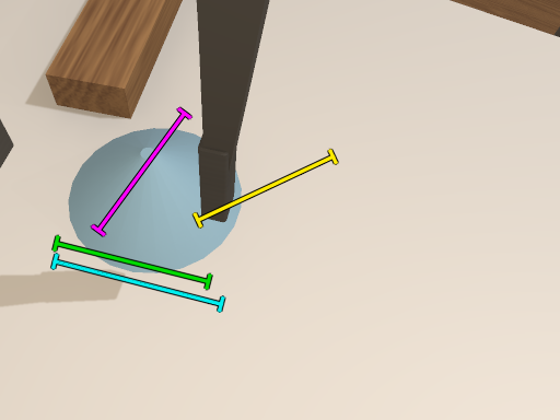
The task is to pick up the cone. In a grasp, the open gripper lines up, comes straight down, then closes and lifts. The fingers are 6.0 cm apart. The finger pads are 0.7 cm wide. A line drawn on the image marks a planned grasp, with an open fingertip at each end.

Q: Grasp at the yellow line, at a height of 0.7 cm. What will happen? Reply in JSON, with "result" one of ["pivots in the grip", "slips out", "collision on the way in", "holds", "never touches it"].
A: {"result": "collision on the way in"}
